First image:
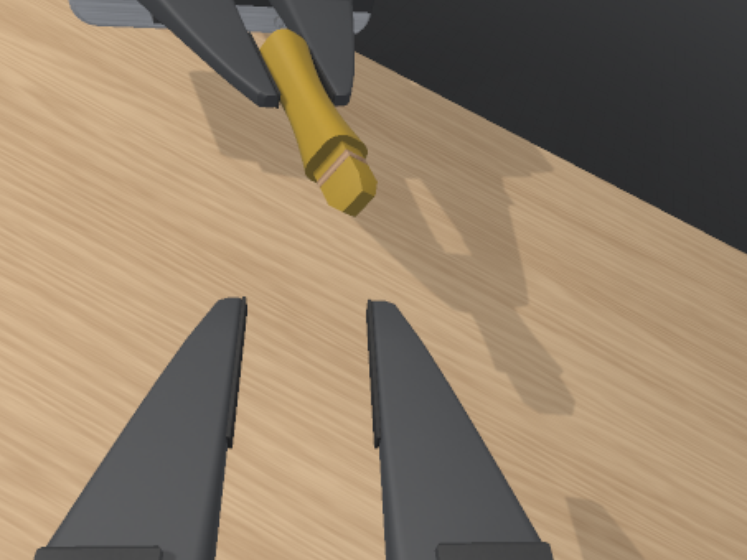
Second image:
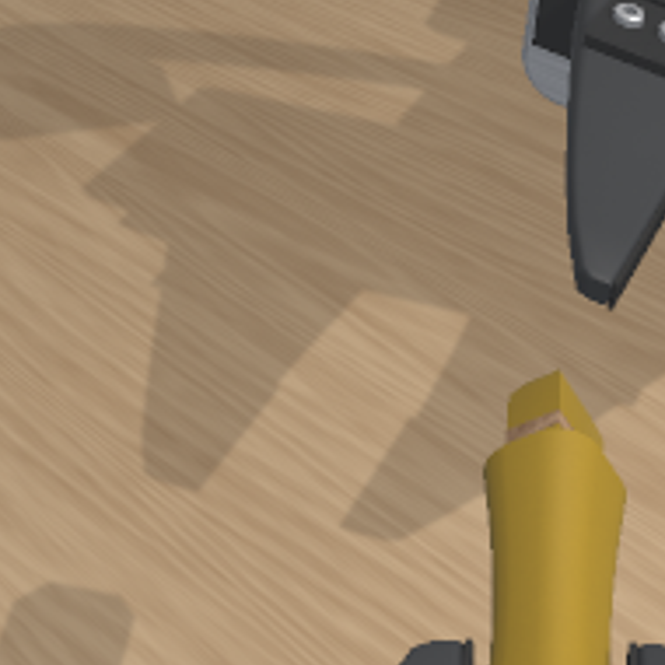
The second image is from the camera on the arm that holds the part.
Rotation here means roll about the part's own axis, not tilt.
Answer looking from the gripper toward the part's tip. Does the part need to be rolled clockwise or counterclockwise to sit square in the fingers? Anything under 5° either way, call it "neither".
Clockwise
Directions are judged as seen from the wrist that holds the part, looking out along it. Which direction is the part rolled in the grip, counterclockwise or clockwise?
Counterclockwise
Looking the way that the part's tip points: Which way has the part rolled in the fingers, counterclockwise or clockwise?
Counterclockwise
